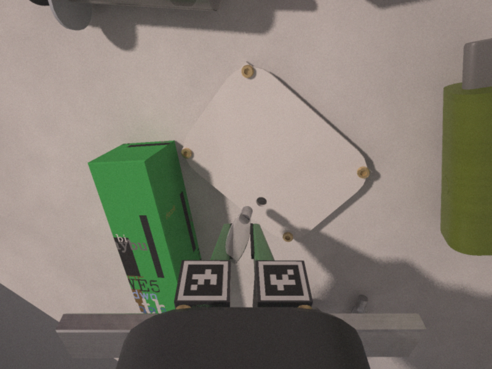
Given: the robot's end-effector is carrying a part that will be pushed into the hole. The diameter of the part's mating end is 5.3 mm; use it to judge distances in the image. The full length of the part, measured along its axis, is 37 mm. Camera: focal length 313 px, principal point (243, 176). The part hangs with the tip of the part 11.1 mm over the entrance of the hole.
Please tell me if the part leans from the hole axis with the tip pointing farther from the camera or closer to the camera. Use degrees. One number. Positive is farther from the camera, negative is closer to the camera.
1
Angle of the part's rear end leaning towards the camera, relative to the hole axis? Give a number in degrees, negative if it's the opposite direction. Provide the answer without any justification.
1
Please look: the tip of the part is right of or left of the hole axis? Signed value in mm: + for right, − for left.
-4.8
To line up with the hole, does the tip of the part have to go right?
Yes
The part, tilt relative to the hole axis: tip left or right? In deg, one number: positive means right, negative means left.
-3
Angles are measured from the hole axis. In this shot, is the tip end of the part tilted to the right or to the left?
It's tilted to the left.
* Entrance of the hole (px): (261, 201)
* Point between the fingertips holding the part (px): (241, 226)
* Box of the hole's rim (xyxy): [256, 197, 267, 206]
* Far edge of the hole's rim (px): (259, 206)
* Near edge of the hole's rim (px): (263, 197)
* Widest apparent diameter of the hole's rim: 11 px
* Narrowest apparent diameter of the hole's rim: 9 px
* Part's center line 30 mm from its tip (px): (234, 247)
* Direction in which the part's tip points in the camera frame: [0.18, -0.40, 0.90]
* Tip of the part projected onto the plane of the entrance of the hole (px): (252, 199)
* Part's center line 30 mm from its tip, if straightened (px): (230, 247)
